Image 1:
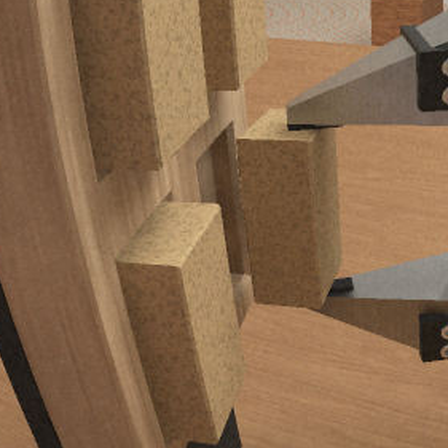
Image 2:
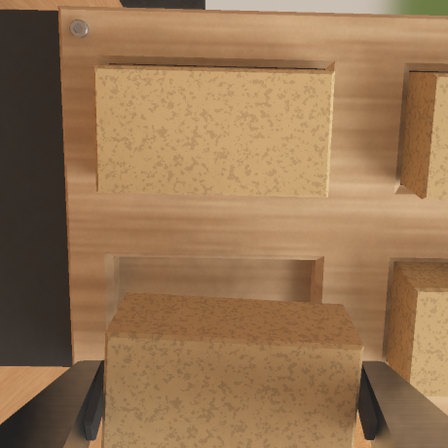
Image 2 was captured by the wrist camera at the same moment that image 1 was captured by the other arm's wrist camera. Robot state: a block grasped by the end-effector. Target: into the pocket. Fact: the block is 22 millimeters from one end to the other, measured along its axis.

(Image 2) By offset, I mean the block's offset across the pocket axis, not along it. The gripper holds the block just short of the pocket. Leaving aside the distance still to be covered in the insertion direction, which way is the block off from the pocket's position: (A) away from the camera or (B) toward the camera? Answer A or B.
A
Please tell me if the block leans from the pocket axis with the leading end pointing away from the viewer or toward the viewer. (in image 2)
Away
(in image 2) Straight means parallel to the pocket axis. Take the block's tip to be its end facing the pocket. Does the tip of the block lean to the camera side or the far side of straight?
It leans to the far side, by 3°.
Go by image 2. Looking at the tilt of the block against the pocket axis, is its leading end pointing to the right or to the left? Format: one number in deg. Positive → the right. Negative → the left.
0
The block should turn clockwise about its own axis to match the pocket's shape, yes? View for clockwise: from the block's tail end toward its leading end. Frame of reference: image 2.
No
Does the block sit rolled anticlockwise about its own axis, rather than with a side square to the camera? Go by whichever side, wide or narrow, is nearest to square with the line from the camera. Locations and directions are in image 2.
No
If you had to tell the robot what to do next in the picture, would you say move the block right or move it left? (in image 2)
I'd say move it left.
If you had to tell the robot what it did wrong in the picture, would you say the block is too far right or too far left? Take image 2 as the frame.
I'd say it's too far right.
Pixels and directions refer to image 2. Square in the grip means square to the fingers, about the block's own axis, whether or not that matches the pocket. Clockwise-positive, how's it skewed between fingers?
+3°
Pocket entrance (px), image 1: (226, 226)
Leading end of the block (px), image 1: (260, 205)
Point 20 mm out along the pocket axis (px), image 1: (286, 229)
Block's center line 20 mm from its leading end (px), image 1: (320, 208)
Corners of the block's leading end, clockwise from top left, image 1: (235, 140), (267, 111), (280, 257), (254, 299)
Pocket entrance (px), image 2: (213, 313)
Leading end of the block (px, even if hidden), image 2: (231, 352)
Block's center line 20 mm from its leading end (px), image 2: (231, 399)
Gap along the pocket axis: 10 mm
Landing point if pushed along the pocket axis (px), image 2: (232, 331)
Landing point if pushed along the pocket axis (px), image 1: (229, 203)
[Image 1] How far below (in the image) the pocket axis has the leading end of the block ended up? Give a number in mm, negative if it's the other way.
-7
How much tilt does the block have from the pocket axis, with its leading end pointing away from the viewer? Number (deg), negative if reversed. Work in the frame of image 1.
3
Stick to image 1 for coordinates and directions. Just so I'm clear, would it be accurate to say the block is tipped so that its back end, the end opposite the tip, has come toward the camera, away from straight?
Yes
